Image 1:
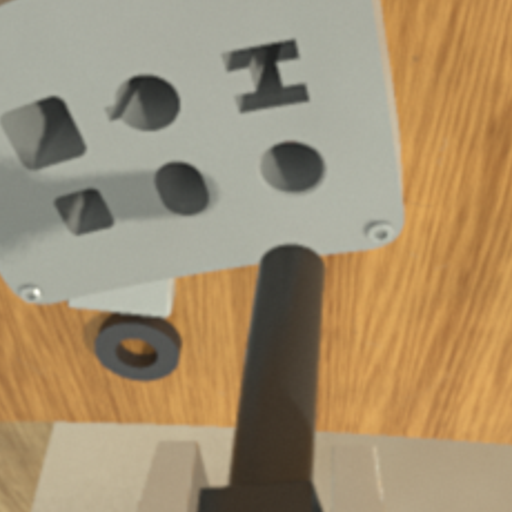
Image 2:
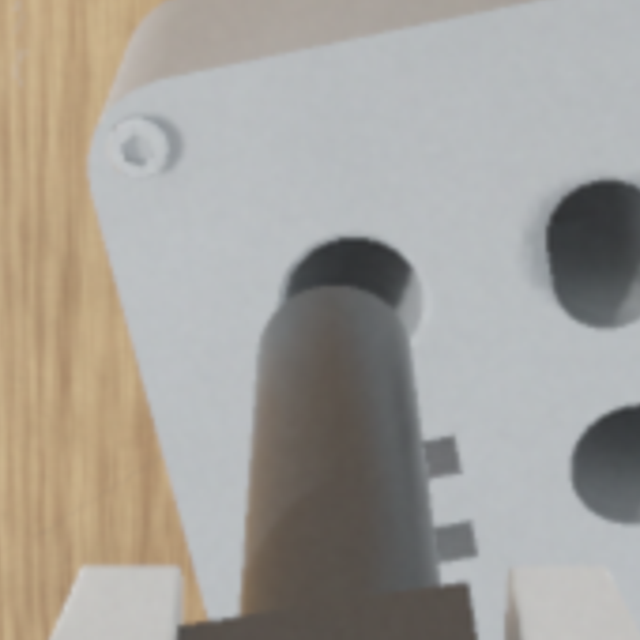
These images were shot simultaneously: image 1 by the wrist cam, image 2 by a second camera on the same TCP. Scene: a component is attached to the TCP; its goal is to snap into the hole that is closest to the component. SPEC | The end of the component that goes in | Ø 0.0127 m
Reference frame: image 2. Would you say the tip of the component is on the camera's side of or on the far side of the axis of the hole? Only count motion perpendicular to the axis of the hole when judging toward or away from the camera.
Camera's side

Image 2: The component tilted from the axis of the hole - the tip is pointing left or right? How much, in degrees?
0°

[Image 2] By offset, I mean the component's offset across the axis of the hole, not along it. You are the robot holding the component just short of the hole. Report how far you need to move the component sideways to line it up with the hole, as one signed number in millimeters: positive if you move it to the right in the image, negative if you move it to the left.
+1.9 mm
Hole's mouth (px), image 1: (291, 169)
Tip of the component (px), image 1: (292, 269)
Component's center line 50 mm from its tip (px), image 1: (269, 501)
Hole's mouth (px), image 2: (354, 305)
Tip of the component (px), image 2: (334, 358)
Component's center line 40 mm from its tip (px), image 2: (341, 614)
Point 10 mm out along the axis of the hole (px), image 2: (356, 345)
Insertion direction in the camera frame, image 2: [0.00, -0.44, 0.90]
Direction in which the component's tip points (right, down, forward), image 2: [0.00, -0.44, 0.90]
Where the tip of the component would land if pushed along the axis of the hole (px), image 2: (331, 249)
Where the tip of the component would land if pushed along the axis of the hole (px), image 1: (301, 190)

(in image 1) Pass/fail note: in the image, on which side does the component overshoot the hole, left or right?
Right

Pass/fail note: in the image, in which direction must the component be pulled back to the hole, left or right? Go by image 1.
Left
